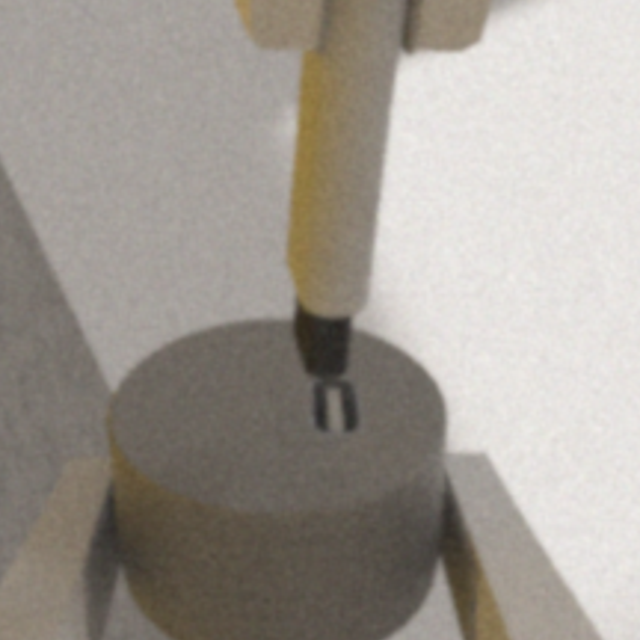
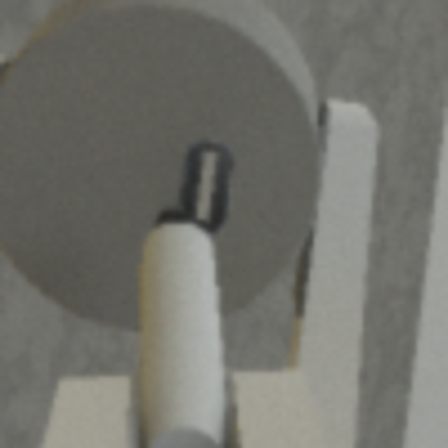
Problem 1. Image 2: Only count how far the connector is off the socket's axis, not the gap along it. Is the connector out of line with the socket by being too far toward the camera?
No
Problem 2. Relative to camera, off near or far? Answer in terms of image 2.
Far
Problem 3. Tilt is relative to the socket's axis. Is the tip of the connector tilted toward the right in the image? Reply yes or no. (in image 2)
no
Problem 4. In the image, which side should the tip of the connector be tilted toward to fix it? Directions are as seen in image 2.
Right
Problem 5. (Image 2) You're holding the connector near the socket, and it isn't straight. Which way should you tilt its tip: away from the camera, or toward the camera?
away
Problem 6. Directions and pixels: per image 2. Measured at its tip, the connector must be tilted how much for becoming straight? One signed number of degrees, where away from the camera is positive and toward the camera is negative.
+2°
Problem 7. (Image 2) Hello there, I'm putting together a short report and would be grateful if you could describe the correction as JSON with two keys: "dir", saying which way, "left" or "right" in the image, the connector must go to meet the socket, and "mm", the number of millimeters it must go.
{"dir": "right", "mm": 2.3}
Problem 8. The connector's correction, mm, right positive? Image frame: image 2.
2.3 mm
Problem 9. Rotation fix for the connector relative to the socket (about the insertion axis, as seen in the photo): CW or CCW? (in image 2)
CW
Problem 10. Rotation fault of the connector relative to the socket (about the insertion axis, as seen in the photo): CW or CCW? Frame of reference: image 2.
CCW
